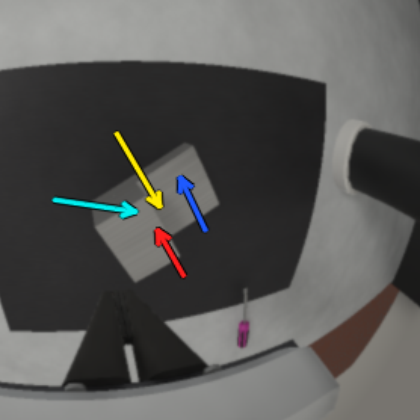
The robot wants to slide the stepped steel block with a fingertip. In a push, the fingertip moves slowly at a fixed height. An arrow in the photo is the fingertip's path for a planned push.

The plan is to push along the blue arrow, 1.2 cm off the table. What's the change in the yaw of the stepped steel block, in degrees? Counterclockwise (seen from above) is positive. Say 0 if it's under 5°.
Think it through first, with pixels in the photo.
The push goes from (205, 229) to (180, 178).
In the photo, it goes mostly up.
The center of mass is at (148, 215).
The push's line passes right of the center of mass.
Pushing up, right of the center of mass, turns it counterclockwise.
Answer: 39
